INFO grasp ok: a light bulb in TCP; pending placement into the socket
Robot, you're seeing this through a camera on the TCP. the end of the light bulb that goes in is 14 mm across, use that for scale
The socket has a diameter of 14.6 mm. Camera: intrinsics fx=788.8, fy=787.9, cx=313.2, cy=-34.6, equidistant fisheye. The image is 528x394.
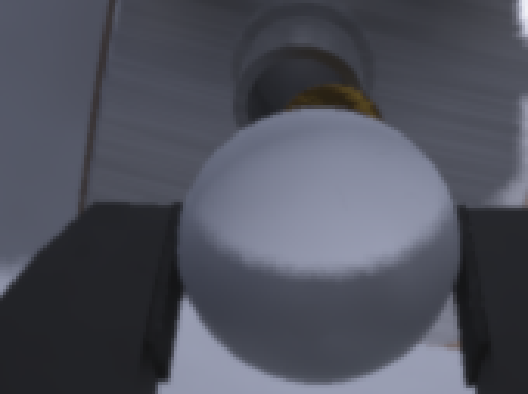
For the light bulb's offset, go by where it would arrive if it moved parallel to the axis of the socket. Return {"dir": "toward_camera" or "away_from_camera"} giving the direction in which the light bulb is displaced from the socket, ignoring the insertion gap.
{"dir": "toward_camera"}
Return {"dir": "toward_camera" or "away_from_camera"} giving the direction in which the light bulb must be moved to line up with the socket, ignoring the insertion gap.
{"dir": "away_from_camera"}
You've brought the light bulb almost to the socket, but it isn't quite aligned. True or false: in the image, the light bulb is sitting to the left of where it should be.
False
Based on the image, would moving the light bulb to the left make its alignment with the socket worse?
No
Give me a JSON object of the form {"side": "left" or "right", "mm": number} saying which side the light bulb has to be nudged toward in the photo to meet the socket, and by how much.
{"side": "left", "mm": 4}
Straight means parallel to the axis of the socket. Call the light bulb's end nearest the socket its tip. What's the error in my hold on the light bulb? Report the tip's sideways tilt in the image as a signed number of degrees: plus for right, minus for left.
2.5°
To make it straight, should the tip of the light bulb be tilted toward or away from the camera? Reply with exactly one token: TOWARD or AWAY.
TOWARD
